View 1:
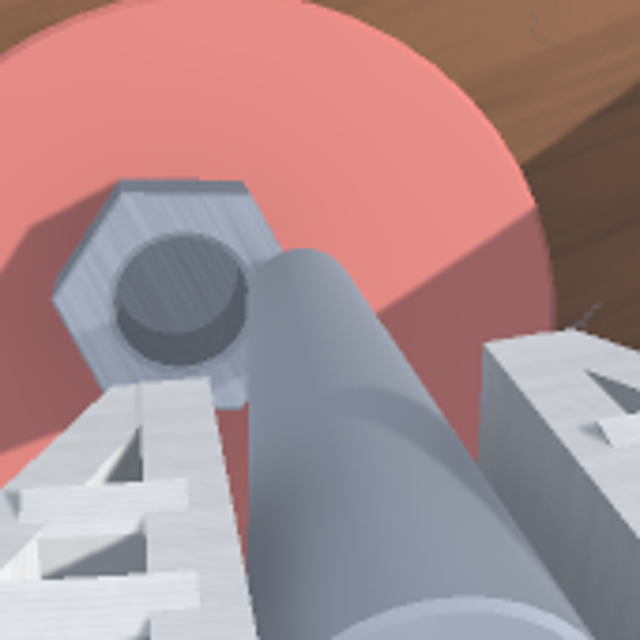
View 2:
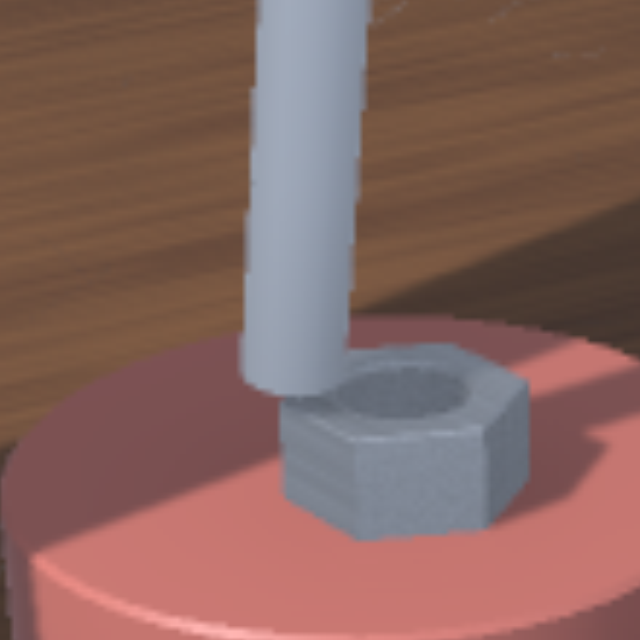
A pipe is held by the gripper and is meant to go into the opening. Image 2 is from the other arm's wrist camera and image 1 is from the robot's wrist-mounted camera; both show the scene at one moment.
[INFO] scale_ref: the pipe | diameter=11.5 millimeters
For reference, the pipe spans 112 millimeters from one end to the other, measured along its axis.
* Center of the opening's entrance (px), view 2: [403, 388]
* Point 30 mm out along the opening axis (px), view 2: [394, 135]
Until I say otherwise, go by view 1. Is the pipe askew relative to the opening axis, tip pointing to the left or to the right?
Right
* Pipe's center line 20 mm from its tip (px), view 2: [302, 208]
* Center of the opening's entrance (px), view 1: [181, 303]
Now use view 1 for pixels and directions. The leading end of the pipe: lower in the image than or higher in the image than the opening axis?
Higher
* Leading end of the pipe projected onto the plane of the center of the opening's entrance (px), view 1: [296, 294]
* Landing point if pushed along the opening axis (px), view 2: [294, 402]
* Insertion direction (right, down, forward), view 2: [0.06, 0.92, 0.40]
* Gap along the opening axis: 3.7 mm
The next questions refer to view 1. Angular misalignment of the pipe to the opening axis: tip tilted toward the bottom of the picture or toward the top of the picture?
Down
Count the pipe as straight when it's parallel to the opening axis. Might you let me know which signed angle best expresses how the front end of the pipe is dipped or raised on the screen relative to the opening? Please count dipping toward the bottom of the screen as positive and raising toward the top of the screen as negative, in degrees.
+5°
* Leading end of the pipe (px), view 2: [293, 372]
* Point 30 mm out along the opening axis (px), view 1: [196, 374]
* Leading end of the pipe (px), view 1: [300, 301]
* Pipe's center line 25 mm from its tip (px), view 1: [312, 337]
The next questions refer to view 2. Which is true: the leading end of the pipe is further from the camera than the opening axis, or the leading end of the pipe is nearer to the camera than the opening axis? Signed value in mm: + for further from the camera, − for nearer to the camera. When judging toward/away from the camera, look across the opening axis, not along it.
-2.3
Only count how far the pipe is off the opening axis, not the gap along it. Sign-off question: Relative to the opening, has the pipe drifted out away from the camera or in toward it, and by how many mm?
In toward the camera, 2.3 mm
